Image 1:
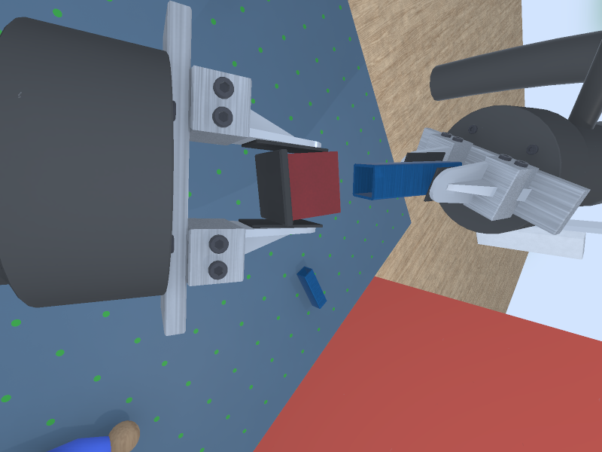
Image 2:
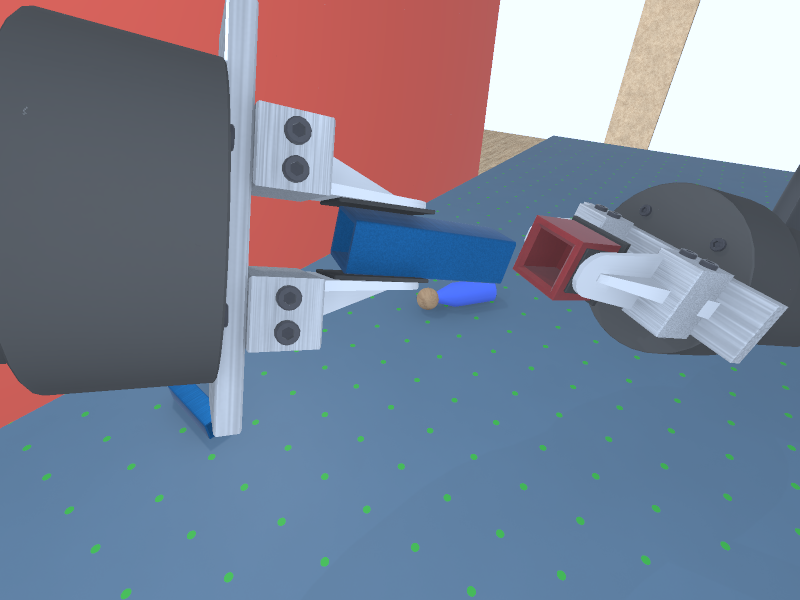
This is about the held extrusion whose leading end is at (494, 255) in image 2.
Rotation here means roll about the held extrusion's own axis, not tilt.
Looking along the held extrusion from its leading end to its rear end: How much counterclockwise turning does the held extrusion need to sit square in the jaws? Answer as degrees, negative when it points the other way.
-19.3
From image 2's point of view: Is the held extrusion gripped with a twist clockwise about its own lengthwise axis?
yes
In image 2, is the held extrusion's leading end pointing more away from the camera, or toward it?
away
